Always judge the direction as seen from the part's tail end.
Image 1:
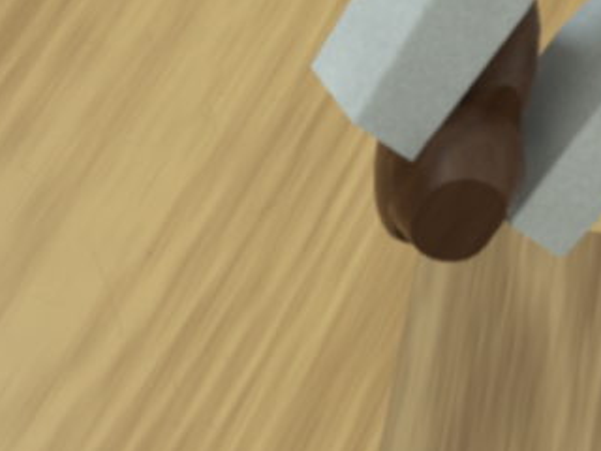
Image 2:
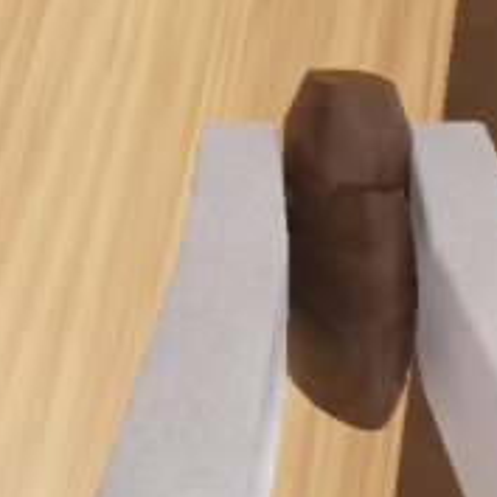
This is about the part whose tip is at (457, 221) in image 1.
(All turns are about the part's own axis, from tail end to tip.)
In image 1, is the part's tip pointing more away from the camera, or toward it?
Toward
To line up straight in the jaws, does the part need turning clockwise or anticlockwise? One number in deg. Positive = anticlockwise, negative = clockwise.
14.5
